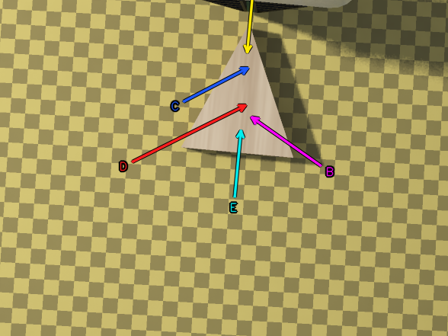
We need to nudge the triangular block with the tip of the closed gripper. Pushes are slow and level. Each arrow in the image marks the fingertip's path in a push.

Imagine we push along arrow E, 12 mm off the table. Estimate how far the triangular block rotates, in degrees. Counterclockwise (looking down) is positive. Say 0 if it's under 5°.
0
